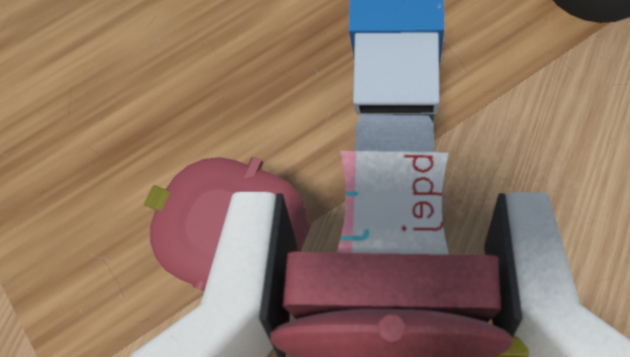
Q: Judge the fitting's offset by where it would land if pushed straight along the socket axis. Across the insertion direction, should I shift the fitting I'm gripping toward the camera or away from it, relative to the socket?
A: I should shift it away from the camera.
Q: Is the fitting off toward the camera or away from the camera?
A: toward the camera
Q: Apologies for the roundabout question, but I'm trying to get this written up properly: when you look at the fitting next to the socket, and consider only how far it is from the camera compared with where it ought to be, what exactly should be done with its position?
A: Move it farther from the camera
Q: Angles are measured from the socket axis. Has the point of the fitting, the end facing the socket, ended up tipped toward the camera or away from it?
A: Away from it
